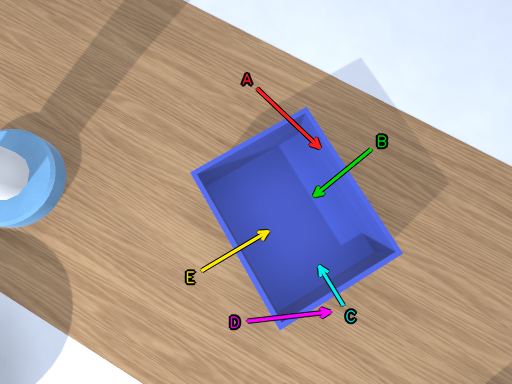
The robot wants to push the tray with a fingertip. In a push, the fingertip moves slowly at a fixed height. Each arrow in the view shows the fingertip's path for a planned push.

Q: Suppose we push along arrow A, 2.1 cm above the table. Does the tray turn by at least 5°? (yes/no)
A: yes
